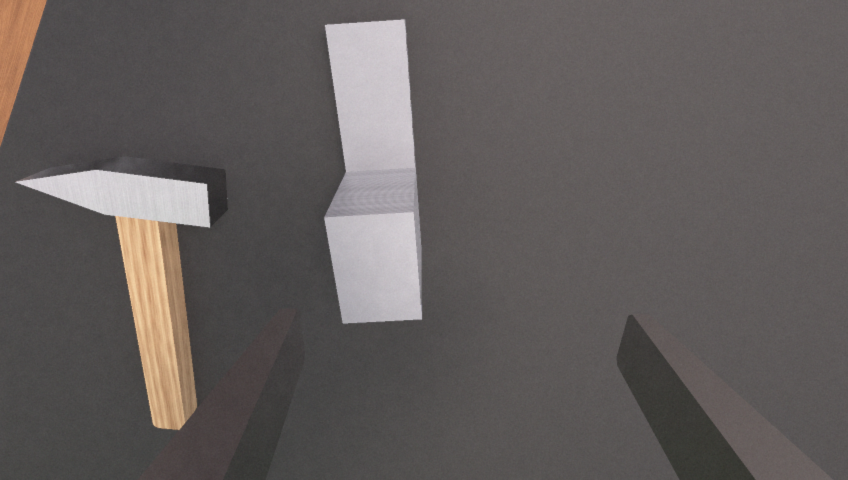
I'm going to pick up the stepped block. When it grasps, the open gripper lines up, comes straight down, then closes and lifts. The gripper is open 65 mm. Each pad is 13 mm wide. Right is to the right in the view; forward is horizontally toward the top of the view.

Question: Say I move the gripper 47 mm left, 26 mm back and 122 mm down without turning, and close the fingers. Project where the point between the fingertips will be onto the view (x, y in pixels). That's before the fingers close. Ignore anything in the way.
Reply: [339, 215]

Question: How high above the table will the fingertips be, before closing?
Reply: 33 mm

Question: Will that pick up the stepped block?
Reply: No

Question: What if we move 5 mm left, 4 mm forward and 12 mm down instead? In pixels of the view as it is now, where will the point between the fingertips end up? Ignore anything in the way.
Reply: [436, 284]

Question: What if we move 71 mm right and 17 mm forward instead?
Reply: [842, 262]
